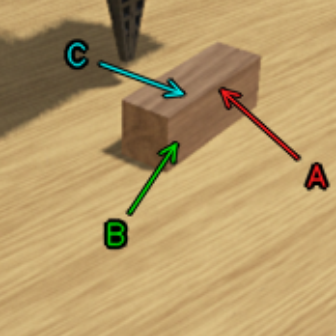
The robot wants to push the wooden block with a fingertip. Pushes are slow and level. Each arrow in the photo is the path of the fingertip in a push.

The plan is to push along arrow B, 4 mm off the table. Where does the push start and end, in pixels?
From [129, 212] to [175, 144]

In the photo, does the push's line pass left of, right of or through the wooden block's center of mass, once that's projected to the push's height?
Through it

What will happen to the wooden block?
It slides along with almost no turn.
